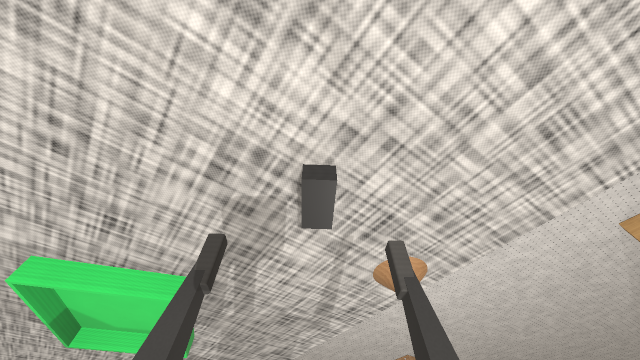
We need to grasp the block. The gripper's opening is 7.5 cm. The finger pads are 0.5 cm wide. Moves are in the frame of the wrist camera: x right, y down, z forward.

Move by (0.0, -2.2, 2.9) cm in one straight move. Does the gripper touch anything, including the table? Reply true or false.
false
